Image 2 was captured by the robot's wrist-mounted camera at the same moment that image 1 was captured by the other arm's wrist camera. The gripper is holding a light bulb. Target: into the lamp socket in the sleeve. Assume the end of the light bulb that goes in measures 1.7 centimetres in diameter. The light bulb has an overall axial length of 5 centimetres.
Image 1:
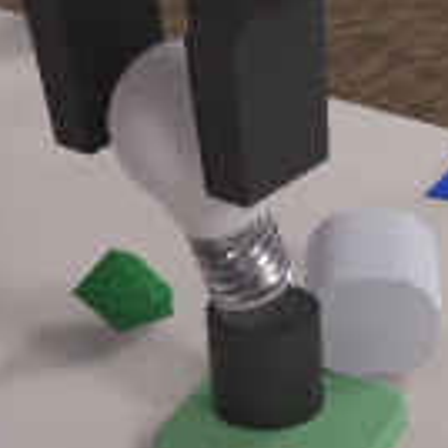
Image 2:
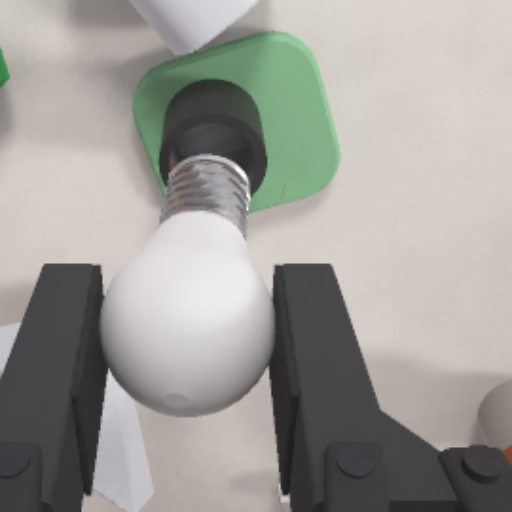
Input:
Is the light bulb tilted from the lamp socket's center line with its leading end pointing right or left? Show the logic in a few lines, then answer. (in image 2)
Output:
Leading end at x=209, y=184
50 mm back along its center line: x=176, y=400
If it were straight, that would be at x=210, y=340
The difference has a component of 35.8 px left
At about 6.75 px/mm, that's 35.8 / 6.75 = 5.3 mm
Its rear end leans asin(5.3 / 50) = 6° that way, so its leading end points right
So: Right

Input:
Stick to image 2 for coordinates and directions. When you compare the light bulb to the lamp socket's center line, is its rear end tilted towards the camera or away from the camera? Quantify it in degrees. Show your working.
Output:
If it were straight, the light bulb would be seen about 26° from end-on
It's seen about 42° from end-on
Its rear end leans 42 - 26 = 16° away from the camera, so its leading end points towards the camera
So: 16° away

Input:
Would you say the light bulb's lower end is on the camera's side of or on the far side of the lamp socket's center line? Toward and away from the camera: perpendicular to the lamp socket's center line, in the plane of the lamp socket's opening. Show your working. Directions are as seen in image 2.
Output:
Image 2: leading end at x=209, y=184, lamp socket at x=212, y=163
Image 1: leading end at x=251, y=285, lamp socket at x=263, y=308
Let g be the gap along the axis, d the offset away from image 2's camera, and s the offset to the right in image 2
s ≈ -0.8 mm
In image 2 it looks 4.2 mm out along the axis: 0.42 g + 0.91 d + 0.01 s = 4.2
In image 1 it looks 4.4 mm out along the axis: 0.89 g - 0.33 d - 0.3 s = 4.4
Solving: g = 5.5 mm, d = 2.1 mm
So: Far side

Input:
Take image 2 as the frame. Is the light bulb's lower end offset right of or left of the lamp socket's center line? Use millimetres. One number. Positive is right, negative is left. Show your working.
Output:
Leading end at x=209, y=184, lamp socket at x=212, y=163
Gap along the axis ≈ 5.5 mm
Pushed straight in, it lands at x=209, y=172
Its miss has a component of 3.7 px left
Scale that way ≈ 4.86 px/mm
Offset = 3.7 / 4.86 = 0.8 mm
So: -0.8
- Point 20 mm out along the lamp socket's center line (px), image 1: x=258, y=211
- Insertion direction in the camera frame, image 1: [0.03, 0.84, 0.54]
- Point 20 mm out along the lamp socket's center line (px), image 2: x=213, y=210
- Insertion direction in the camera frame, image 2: [0.01, -0.46, 0.89]
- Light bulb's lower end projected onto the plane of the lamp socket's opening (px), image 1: x=253, y=311

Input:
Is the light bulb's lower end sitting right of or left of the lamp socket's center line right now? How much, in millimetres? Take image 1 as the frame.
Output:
2.0 mm left

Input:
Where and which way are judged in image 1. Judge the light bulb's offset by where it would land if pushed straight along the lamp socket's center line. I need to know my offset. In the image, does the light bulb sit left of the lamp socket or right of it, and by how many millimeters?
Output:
Left of it, 2.0 mm
